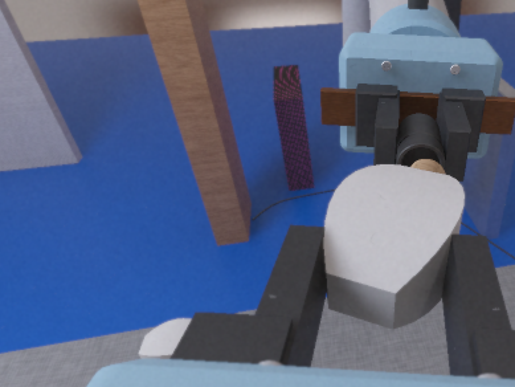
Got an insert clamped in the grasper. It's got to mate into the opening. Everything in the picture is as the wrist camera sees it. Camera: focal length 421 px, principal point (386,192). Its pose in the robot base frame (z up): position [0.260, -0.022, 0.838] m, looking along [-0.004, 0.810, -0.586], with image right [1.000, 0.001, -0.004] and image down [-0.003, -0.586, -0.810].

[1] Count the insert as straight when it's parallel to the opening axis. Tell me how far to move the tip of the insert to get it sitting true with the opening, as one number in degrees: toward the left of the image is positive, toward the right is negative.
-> 17.8°
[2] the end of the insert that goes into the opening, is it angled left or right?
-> right
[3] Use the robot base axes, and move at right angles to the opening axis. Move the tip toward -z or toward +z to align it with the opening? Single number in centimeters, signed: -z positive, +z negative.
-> 0.00
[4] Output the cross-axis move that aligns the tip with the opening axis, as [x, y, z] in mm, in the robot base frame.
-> [-2.5, 0.1, 0.0]
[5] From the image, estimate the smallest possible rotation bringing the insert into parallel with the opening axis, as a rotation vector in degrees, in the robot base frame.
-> [-2, 1, 18]
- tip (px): (427,174)
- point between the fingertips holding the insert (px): (386,261)
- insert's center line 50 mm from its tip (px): (383,257)
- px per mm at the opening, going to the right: 2.5
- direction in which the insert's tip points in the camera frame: [0.34, -0.52, 0.79]
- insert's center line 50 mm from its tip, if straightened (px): (436,259)
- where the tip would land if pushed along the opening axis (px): (427,166)
